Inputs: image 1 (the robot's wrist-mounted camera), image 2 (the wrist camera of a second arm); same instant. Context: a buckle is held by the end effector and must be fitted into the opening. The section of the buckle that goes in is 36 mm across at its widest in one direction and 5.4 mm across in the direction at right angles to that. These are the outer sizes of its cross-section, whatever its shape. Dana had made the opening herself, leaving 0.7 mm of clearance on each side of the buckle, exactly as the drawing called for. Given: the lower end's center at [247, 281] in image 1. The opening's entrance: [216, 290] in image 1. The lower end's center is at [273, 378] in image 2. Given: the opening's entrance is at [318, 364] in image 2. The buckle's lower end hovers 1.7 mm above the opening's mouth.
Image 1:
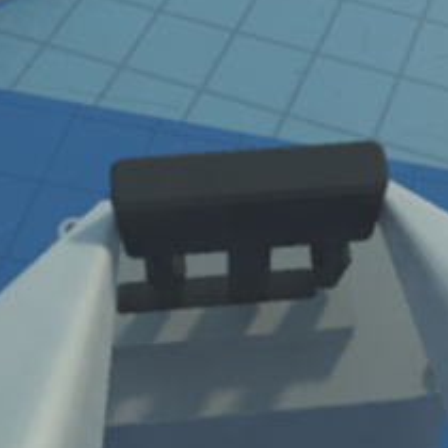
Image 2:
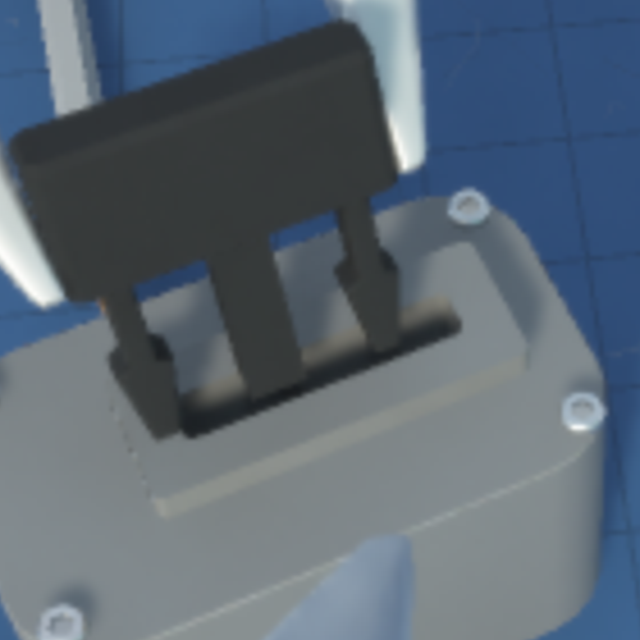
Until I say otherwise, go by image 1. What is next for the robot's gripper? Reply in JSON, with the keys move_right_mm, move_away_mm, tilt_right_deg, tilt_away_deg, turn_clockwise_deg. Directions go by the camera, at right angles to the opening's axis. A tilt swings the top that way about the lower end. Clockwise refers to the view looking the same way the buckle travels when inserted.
{"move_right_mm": -6.0, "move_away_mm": -0.5, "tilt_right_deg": -1, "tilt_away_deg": 12, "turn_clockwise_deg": 0}
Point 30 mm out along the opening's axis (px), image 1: [208, 194]
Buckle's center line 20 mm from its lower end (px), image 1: [248, 241]
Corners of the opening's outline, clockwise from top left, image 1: [115, 283], [313, 266], [318, 298], [114, 315]
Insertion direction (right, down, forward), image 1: [0.01, 0.68, 0.74]
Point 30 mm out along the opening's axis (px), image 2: [293, 227]
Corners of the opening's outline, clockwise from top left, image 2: [167, 399], [444, 291], [466, 331], [186, 442]
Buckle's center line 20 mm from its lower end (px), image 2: [241, 264]
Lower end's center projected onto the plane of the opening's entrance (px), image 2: [275, 385]
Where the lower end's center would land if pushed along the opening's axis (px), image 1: [247, 286]
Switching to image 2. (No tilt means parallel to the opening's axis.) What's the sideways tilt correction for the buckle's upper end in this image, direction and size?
Right, 3°
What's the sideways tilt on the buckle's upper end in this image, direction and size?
Left, 3°
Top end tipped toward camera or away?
away
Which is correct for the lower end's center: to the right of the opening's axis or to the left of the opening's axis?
Left
